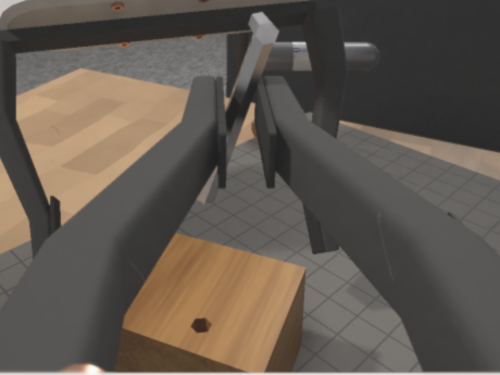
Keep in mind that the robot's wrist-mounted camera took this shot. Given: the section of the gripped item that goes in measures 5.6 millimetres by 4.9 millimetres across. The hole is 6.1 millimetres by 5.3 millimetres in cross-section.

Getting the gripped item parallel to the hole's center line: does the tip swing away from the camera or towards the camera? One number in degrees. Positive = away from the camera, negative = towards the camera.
6
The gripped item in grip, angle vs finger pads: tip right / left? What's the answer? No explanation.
Left
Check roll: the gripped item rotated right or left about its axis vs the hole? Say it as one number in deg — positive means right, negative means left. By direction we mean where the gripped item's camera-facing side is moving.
23
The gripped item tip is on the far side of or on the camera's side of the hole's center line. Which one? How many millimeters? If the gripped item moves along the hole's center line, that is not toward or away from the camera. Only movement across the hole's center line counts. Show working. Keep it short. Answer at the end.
Tip at [203, 199], hole at [201, 325]
Gap along the axis ≈ 42.4 mm
Pushed straight in, it lands at [205, 332]
Its miss has a component of 7.2 px towards the camera
Scale that way ≈ 2.75 px/mm
Offset = 7.2 / 2.75 = 2.6 mm
Answer: Camera's side, 2.6 mm
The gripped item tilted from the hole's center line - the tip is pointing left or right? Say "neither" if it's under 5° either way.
Left
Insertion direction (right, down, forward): [0.01, 0.95, 0.31]
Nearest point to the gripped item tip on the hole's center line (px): [199, 194]
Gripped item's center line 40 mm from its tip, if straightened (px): [202, 49]
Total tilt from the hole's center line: 20°
